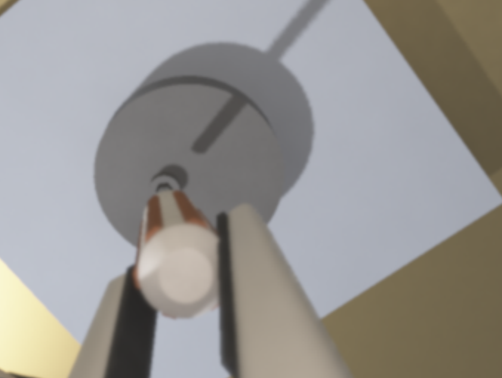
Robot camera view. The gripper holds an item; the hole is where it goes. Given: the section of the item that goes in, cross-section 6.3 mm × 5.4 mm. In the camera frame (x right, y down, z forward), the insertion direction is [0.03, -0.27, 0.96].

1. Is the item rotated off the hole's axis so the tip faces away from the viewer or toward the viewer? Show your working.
If it were straight, the item would be seen about 23° from end-on
It's seen about 5° from end-on
Its tail end leans 23 - 5 = 18° toward the viewer, so its tip points away from the viewer
So: Away
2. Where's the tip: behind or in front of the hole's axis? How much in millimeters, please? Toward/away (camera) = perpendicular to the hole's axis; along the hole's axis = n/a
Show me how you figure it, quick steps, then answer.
Tip at (164,194), hole at (164,190)
Gap along the axis ≈ 11.3 mm
Pushed straight in, it lands at (165,183)
Its miss has a component of 7.1 px toward the viewer
Scale that way ≈ 2.34 px/mm
Offset = 7.1 / 2.34 = 3.0 mm
So: 3.0 mm in front
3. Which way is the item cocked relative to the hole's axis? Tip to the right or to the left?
Left
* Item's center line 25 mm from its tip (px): (165,200)
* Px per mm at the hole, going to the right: 2.5
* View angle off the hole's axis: 23°
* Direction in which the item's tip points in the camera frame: [-0.04, 0.05, 1.00]
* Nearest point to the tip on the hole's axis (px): (163,201)
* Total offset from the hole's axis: 3.1 mm
